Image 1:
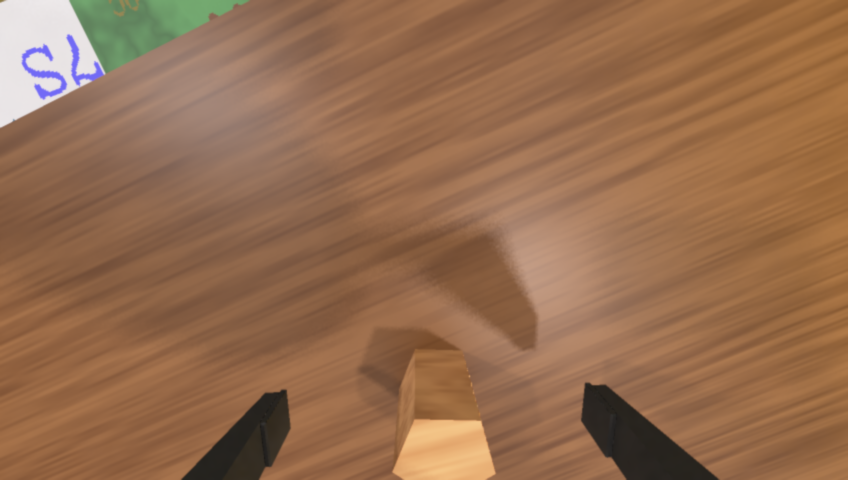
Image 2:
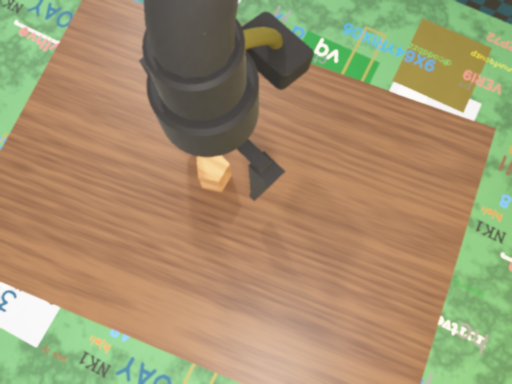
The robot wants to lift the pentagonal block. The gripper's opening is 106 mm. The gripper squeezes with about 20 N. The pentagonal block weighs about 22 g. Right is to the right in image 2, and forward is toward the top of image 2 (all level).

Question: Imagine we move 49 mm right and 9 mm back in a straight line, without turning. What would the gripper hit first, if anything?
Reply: Nothing
